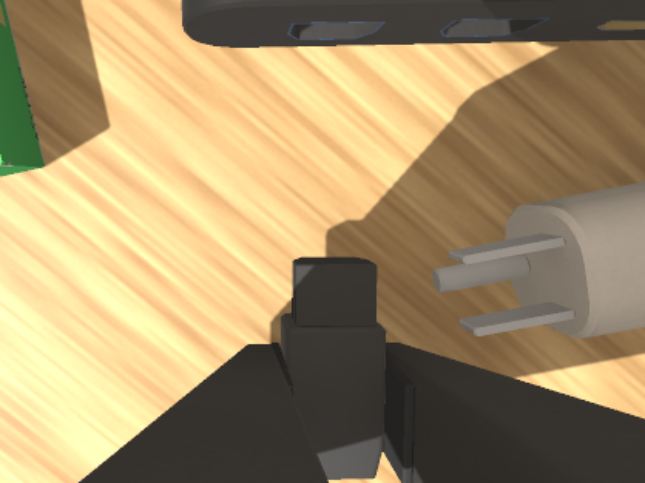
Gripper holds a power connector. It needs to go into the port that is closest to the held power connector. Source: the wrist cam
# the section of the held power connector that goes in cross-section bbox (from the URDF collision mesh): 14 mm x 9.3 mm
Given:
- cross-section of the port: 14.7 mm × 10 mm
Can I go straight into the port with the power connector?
Yes. It's lined up and straight, so slide it straight in.
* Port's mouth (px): (332,31)
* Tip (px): (331,260)
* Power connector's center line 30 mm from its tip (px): (329,418)
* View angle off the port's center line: 75.5 degrees
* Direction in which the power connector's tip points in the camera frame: [-0.01, -0.99, -0.10]
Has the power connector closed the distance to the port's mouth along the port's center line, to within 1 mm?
No
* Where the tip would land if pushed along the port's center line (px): (332,31)
